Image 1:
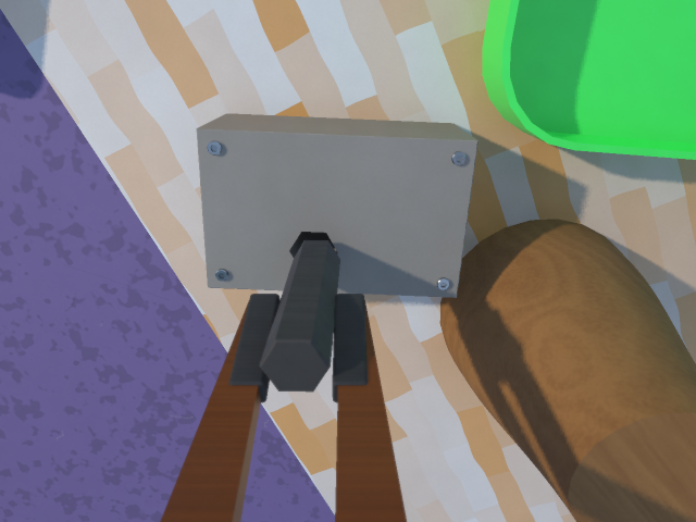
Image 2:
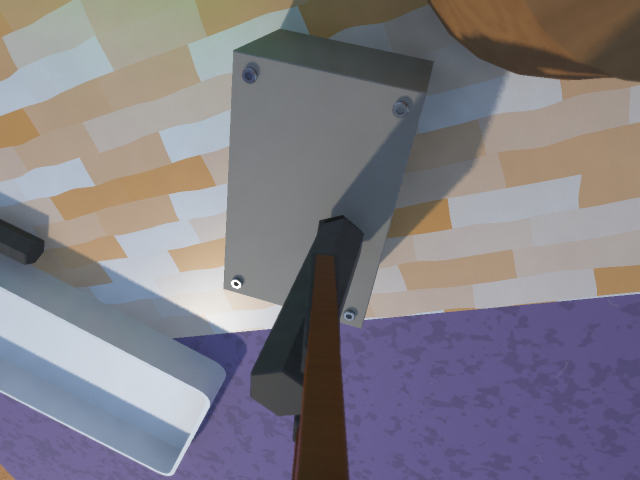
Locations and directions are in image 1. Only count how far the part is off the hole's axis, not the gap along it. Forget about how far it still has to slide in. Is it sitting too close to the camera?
No
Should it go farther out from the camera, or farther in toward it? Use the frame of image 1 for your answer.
Farther in toward the camera, 1.2 mm.
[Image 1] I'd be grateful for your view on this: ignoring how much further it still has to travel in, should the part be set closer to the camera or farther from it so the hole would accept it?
closer
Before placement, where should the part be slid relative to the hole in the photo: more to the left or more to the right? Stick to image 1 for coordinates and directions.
It should be slid more to the left.
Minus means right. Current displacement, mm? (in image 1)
-1.5 mm
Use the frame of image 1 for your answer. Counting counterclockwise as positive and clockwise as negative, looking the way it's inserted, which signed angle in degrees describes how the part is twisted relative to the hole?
2.4°
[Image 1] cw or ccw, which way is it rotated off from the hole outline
ccw
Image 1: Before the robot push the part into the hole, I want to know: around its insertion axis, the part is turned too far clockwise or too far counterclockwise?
Too far counterclockwise
